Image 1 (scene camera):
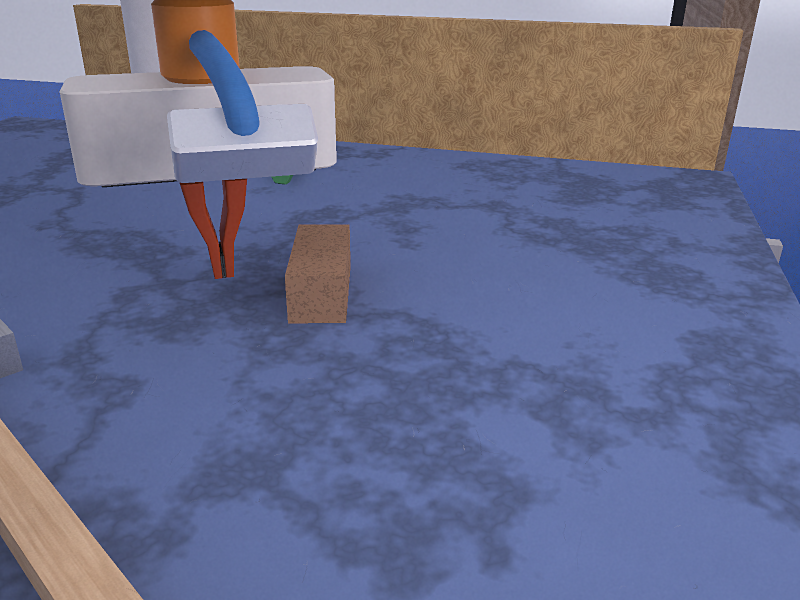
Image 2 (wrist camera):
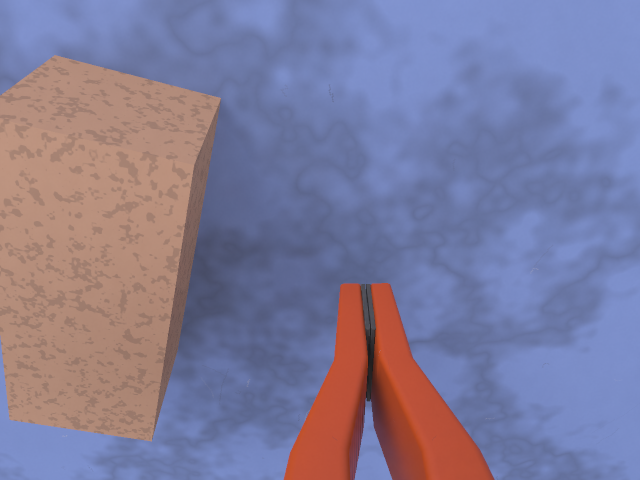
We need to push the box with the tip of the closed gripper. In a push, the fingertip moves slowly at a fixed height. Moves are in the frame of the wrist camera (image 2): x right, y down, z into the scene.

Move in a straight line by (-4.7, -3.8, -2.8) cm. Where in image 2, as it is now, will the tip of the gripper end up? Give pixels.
(127, 141)

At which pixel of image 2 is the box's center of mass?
(108, 269)

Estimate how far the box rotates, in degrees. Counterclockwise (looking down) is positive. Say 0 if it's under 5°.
27
